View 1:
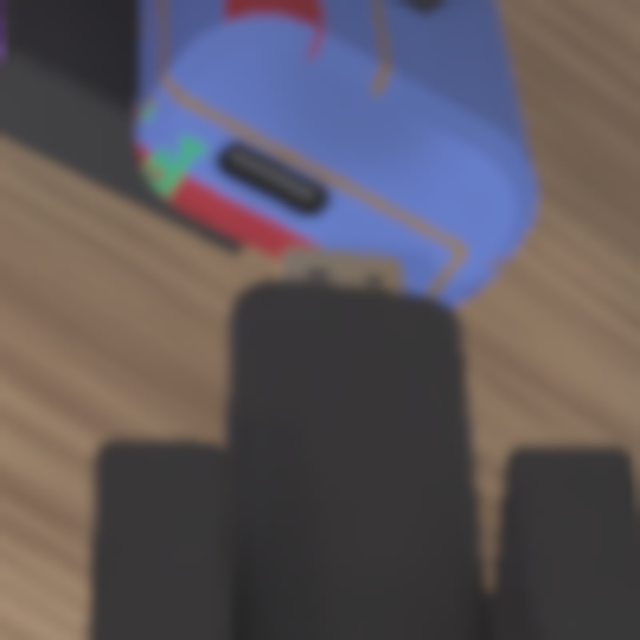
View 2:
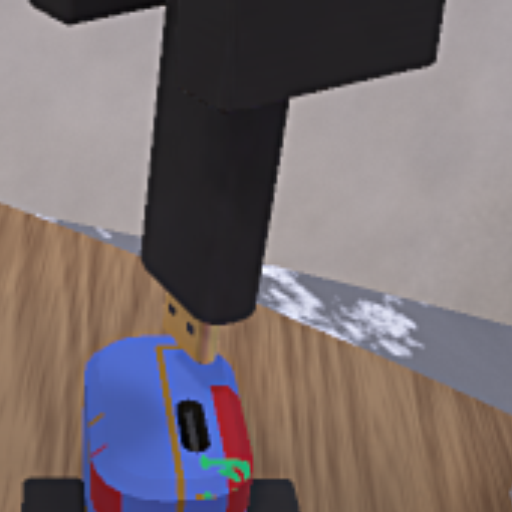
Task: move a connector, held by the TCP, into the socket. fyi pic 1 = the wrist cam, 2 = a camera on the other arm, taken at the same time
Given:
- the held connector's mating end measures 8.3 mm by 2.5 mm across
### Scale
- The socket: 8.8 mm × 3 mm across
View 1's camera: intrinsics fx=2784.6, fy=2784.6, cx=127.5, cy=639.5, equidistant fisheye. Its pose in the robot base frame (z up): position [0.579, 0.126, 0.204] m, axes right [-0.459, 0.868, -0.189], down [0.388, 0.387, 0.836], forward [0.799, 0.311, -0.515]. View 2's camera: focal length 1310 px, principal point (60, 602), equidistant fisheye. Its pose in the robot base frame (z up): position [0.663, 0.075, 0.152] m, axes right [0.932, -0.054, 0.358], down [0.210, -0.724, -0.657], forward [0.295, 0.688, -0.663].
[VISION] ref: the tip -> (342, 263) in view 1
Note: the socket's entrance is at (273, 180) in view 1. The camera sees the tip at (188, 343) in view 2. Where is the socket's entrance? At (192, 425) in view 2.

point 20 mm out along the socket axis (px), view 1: (282, 345)
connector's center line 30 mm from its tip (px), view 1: (353, 560)
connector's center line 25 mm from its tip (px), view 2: (217, 126)
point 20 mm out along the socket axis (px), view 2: (206, 261)
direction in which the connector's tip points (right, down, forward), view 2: [-0.05, 0.69, 0.72]
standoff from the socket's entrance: 7.0 mm
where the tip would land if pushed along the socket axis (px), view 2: (183, 396)
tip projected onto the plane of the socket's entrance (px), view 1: (336, 208)
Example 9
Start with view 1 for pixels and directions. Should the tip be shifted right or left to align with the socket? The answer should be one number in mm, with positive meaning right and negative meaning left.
-4.2
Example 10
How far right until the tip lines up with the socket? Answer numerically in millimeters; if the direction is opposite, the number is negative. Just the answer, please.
-4.2
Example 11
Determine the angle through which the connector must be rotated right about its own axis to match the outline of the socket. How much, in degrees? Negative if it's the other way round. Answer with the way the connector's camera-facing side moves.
24
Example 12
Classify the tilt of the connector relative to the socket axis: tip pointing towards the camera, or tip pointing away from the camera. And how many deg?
towards, 2 degrees
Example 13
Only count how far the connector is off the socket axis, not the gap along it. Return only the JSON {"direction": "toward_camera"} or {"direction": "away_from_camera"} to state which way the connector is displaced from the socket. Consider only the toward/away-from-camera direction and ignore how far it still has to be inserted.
{"direction": "away_from_camera"}
